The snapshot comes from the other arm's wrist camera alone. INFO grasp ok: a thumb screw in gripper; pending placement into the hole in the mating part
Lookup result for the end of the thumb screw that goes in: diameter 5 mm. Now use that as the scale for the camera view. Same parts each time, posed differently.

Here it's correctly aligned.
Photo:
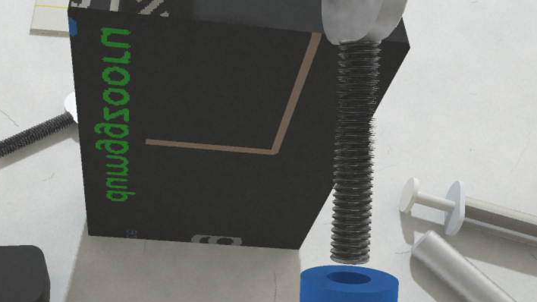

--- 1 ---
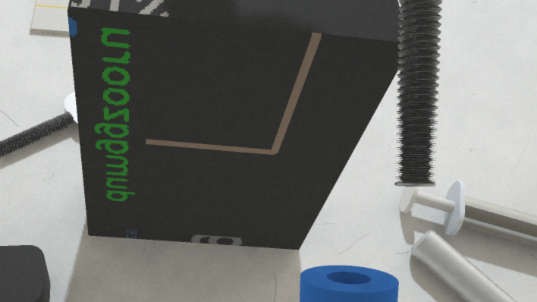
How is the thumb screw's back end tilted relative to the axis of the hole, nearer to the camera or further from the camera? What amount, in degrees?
Further, 5 degrees
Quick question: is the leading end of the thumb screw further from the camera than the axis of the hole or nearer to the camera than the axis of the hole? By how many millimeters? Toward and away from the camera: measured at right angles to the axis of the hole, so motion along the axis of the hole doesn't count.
Further, 2 mm
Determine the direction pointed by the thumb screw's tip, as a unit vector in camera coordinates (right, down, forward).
[0.00, 1.00, 0.07]

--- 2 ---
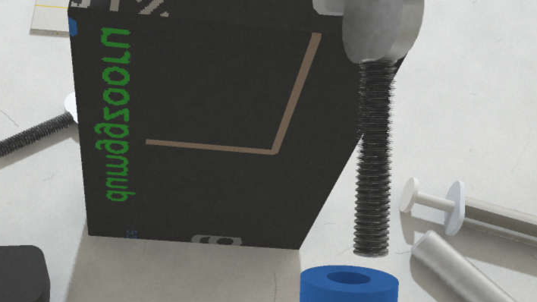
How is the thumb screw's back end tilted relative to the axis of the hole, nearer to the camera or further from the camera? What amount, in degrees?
Further, 1 degree
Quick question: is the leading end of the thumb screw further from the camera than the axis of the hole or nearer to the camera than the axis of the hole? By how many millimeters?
Further, 10 mm
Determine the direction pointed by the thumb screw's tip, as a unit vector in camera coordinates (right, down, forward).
[0.00, 0.99, 0.15]

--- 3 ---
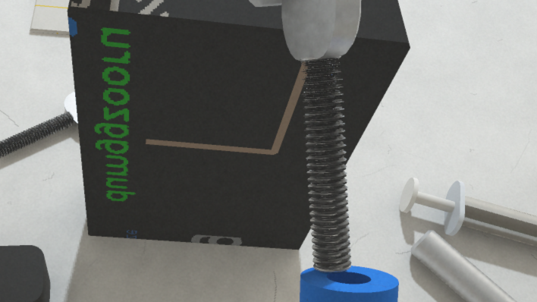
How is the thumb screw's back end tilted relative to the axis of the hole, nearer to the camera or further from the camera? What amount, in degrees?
Nearer, 5 degrees
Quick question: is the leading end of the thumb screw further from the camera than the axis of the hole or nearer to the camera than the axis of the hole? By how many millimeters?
Further, 2 mm
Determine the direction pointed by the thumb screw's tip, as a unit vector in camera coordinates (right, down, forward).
[0.10, 0.97, 0.22]

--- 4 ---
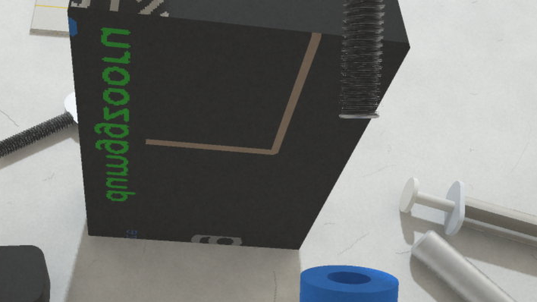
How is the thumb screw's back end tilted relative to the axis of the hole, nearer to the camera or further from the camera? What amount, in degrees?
Nearer, 1 degree
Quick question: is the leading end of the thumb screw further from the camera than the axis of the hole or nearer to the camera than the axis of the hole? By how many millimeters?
Further, 1 mm
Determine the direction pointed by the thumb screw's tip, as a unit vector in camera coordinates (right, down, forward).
[0.00, 0.98, 0.18]

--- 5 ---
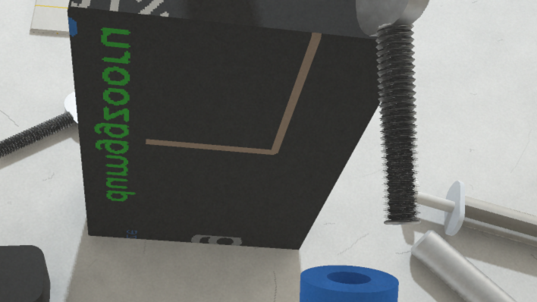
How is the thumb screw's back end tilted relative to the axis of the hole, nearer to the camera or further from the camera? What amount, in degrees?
Further, 7 degrees
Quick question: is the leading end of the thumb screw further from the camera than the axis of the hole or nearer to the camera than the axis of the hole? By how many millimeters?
Further, 9 mm
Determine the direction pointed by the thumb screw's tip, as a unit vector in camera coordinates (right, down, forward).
[0.05, 1.00, 0.02]

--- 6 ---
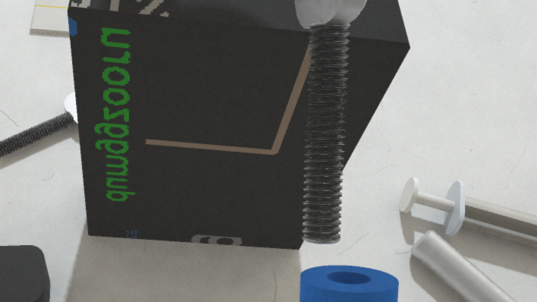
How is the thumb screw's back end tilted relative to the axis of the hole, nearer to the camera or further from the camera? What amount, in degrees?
0 degrees
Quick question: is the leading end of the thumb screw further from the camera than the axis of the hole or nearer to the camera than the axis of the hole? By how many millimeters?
Further, 1 mm
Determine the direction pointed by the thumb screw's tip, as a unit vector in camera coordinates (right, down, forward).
[-0.01, 0.99, 0.16]
